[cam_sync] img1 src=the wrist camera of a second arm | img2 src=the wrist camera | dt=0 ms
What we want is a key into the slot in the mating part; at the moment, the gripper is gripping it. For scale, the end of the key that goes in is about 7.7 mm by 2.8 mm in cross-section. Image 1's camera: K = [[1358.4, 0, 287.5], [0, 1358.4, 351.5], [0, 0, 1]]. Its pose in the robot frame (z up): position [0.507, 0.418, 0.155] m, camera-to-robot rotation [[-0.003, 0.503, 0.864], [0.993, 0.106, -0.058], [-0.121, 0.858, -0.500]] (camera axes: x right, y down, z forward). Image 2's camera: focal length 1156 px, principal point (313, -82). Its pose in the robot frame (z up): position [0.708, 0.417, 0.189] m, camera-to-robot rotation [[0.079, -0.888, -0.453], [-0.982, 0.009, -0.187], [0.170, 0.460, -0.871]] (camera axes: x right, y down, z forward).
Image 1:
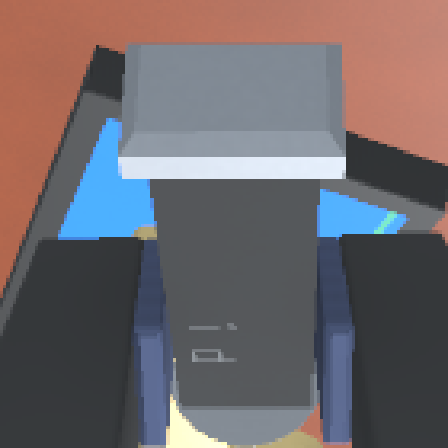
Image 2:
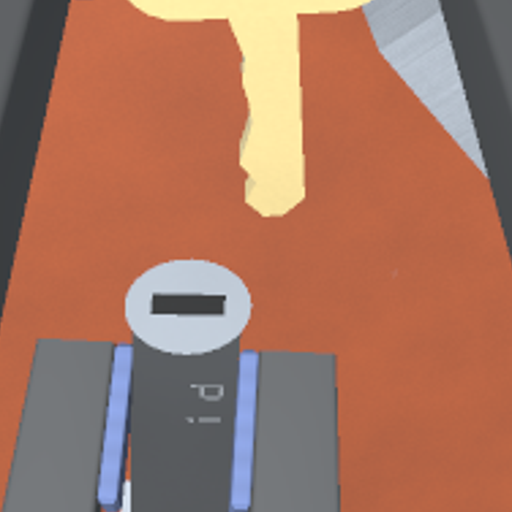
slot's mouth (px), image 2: (188, 304)

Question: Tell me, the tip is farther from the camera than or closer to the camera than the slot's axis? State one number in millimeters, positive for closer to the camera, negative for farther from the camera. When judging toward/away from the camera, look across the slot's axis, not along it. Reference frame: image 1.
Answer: -16.7

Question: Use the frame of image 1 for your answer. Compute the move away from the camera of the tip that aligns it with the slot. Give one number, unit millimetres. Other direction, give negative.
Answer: -16.7
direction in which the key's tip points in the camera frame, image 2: [0.02, 0.79, 0.61]
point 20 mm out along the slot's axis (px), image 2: (194, 159)

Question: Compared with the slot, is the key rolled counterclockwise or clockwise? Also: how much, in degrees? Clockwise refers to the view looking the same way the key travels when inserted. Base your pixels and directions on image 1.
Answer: counterclockwise, 1 deg

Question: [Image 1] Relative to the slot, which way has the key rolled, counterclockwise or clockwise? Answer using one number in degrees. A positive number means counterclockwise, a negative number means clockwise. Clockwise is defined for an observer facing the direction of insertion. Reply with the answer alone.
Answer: 1
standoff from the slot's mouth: 0.5 mm
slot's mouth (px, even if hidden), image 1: (246, 377)
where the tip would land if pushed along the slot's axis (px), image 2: (272, 209)
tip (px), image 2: (273, 206)

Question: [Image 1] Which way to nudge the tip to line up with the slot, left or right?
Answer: right
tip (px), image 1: (149, 236)
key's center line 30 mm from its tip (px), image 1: (198, 426)
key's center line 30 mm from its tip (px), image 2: (260, 25)
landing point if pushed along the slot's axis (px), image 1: (149, 233)

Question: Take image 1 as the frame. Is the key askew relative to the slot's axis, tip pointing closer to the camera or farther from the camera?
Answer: farther

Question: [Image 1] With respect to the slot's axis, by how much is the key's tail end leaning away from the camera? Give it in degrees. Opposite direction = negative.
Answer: -11
